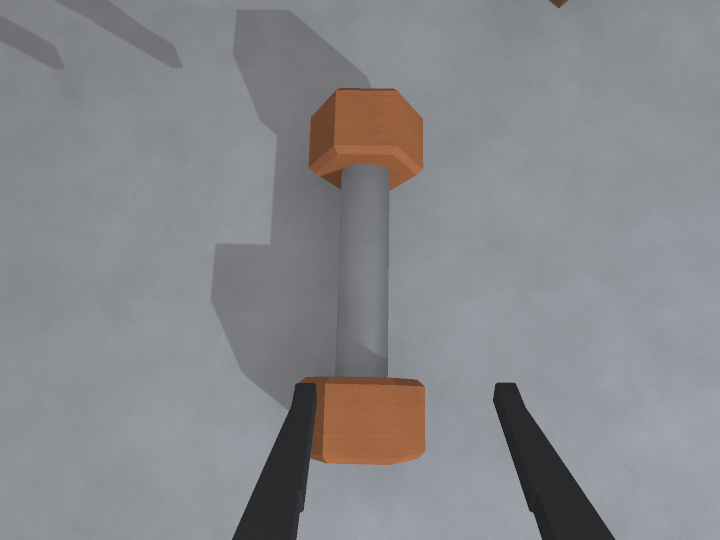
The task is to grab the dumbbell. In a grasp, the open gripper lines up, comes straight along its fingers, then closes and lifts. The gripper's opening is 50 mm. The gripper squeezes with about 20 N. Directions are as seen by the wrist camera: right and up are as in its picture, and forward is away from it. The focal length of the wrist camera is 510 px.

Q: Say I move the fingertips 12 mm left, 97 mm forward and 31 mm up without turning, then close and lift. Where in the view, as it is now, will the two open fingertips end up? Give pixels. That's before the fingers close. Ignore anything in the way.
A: [308, 278] and [414, 277]

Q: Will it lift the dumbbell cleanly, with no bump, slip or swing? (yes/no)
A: yes
